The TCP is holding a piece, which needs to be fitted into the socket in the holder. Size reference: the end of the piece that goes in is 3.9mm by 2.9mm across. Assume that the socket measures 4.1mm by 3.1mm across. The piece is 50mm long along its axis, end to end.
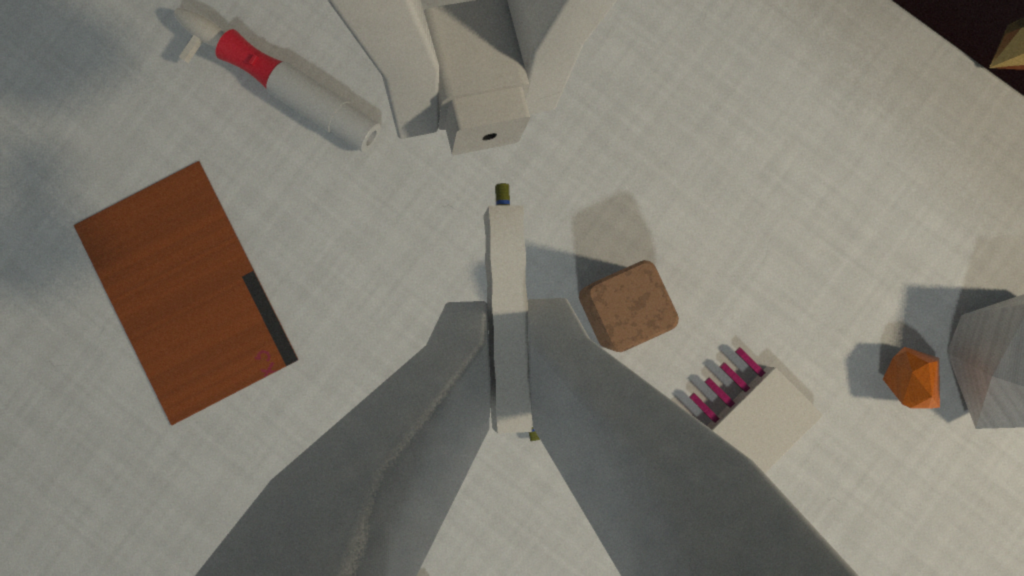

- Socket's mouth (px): (489, 136)
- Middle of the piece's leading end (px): (502, 185)
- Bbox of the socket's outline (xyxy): [482, 133, 497, 140]
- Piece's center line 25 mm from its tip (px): (506, 305)
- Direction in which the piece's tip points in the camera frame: [-0.04, -1.00, 0.09]
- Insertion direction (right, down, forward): [-0.24, -0.96, 0.10]
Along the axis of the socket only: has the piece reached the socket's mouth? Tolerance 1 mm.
No
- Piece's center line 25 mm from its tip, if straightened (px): (531, 301)
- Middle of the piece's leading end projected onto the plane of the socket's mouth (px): (489, 136)
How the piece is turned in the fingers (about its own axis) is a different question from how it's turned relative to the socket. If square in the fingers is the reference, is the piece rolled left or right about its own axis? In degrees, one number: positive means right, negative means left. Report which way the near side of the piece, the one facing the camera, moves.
7
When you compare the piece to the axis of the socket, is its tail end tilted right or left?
Left
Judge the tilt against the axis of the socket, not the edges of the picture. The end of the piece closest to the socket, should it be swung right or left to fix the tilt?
It should be swung left.
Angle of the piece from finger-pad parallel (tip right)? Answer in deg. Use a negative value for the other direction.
0
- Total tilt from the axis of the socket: 12°
